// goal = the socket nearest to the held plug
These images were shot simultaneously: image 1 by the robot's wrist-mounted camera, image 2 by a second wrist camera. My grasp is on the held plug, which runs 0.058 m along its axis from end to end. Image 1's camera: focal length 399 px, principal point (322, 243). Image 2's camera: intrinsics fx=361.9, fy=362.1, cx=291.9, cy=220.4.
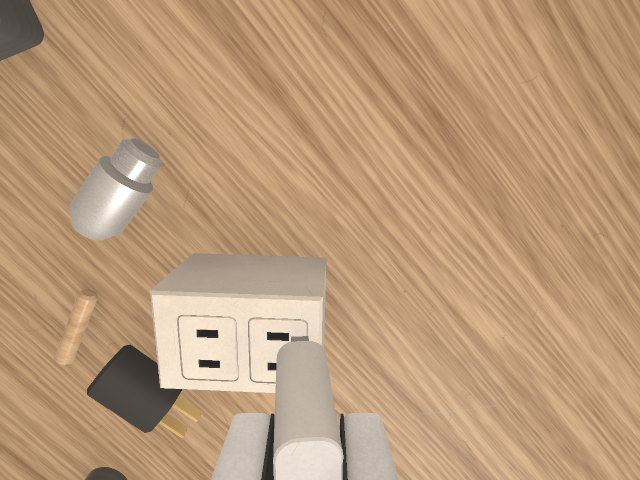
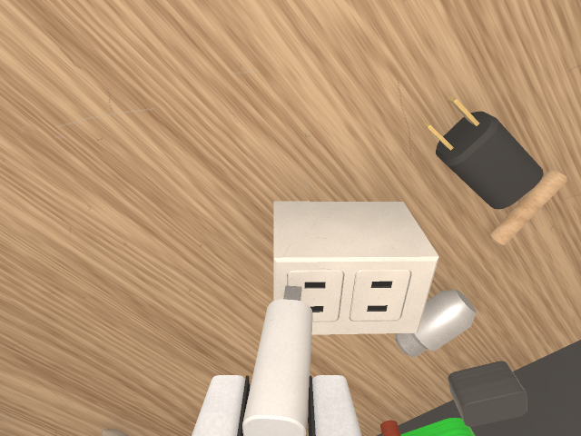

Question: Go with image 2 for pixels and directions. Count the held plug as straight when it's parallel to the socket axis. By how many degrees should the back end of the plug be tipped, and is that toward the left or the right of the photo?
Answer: 7°, toward the right.

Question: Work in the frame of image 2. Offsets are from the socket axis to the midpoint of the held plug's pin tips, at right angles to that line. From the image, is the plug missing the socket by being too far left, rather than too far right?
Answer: Yes

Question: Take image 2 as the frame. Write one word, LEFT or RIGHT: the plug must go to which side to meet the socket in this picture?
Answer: RIGHT

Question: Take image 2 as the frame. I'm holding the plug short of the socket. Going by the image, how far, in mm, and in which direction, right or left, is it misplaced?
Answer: 8.2 mm, left

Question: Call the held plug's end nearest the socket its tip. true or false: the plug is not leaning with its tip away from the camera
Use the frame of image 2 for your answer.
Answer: false

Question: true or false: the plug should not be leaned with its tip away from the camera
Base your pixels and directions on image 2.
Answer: true
